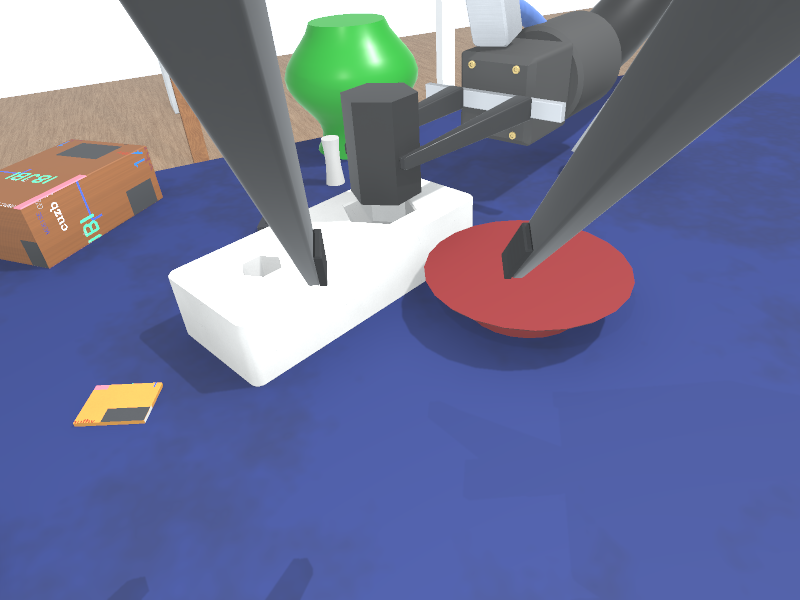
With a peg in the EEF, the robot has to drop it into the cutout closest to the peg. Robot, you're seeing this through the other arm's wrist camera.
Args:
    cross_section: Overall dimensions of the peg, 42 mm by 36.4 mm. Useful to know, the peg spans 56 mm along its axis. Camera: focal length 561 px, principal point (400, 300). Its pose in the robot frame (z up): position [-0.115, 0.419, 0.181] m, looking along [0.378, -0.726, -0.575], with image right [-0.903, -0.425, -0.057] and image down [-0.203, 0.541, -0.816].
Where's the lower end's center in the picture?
(385, 191)
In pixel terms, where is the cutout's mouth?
(379, 207)
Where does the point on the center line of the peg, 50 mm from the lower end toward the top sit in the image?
(379, 104)
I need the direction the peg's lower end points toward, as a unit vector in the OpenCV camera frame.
[0.05, 0.81, 0.58]
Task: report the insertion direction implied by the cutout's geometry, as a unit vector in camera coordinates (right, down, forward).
[0.06, 0.82, 0.58]
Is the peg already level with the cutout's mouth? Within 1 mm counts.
No
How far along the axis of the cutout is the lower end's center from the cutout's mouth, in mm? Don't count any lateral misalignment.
7.6 mm
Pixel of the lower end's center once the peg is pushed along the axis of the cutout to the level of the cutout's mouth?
(386, 203)
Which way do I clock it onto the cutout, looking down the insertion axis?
Clockwise
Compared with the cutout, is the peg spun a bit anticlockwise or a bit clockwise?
anticlockwise
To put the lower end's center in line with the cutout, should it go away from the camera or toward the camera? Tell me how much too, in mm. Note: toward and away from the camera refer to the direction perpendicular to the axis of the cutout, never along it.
Toward, 4.7 mm
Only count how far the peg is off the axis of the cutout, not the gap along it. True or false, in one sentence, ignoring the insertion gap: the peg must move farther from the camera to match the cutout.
False, it must not move farther from the camera.
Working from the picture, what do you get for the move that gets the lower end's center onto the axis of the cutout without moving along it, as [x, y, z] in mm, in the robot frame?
[1.8, 6.4, 0.0]
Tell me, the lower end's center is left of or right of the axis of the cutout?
Right
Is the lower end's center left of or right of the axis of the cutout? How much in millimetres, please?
Right, 4.7 mm
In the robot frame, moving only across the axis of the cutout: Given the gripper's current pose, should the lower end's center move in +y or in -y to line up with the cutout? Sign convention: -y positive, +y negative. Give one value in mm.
-6.4
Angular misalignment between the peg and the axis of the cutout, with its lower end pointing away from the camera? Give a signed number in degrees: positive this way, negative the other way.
0
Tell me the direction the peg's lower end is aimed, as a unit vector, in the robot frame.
[0.00, 0.00, -1.00]
